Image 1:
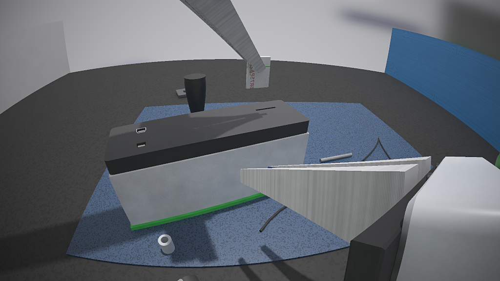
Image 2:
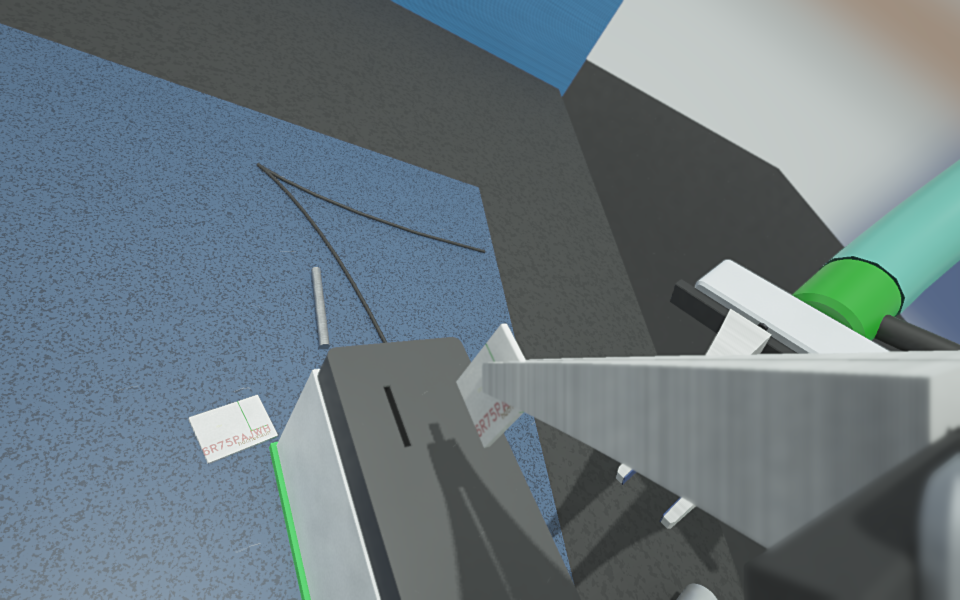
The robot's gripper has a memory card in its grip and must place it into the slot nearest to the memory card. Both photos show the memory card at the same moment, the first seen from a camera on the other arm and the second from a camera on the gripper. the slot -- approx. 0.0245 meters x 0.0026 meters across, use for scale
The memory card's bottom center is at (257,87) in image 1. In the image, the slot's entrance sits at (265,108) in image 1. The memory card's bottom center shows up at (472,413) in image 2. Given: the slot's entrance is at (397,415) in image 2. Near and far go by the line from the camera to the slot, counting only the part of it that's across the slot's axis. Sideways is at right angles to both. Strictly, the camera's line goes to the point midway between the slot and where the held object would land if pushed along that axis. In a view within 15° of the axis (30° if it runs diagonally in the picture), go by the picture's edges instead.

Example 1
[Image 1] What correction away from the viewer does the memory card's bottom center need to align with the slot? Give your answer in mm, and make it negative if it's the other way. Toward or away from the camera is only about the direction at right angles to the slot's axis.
+16.1
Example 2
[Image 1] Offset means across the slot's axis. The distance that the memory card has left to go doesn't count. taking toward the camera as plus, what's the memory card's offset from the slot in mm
+16.1 mm
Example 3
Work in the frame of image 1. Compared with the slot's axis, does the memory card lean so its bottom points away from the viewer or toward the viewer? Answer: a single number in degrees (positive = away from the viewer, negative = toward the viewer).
-1
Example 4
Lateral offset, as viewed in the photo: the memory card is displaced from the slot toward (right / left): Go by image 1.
Left
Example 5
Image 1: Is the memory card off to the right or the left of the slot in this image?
The left
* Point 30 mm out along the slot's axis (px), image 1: (267,83)
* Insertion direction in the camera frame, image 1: [-0.03, 0.85, 0.53]
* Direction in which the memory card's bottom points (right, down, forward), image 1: [-0.05, 0.86, 0.51]
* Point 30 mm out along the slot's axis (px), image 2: (430,371)
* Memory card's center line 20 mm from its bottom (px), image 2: (501,380)
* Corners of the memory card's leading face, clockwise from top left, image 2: (455,382), (461,381), (489,446), (483,448)
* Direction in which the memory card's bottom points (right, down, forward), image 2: [-0.45, 0.64, 0.63]
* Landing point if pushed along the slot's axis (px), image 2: (435,452)
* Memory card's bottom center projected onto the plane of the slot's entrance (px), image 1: (256,113)
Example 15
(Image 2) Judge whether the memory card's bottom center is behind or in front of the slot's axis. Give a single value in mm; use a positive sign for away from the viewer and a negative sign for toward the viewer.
-1.4
